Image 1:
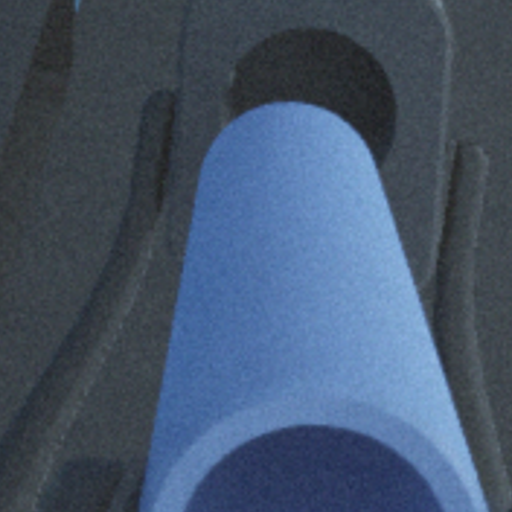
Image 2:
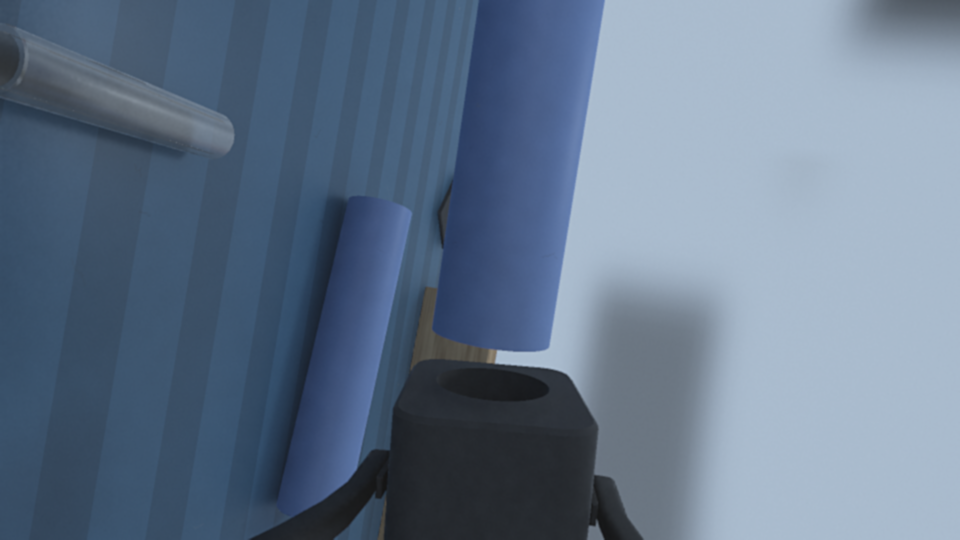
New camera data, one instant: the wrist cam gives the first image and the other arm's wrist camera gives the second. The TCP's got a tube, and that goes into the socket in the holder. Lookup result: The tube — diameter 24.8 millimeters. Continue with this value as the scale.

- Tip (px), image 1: [288, 191]
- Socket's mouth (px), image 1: [308, 115]
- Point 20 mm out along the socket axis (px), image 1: [302, 141]
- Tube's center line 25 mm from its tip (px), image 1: [291, 237]
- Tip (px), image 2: [490, 336]
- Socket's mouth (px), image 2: [492, 383]
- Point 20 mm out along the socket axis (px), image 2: [500, 295]
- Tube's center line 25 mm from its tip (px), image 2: [508, 217]
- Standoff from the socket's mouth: 12 mm
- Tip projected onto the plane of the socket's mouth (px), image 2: [485, 393]
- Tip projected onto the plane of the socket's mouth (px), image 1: [292, 173]

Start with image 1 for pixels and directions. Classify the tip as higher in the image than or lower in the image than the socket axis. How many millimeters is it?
Lower, 8 mm

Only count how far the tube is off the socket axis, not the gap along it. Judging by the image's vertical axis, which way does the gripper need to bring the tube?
Up

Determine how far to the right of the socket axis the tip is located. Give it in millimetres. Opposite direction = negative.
-2

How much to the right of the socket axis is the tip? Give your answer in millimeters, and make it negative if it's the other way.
-2

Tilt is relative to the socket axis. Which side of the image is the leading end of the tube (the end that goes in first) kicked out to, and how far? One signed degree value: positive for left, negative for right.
4°

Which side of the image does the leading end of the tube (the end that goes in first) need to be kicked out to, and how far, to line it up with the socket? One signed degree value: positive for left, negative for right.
-4°

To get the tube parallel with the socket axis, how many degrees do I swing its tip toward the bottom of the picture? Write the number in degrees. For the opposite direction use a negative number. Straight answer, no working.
0

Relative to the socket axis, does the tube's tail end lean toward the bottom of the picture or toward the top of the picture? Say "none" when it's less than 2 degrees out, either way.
none

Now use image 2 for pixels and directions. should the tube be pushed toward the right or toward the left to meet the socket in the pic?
toward the right
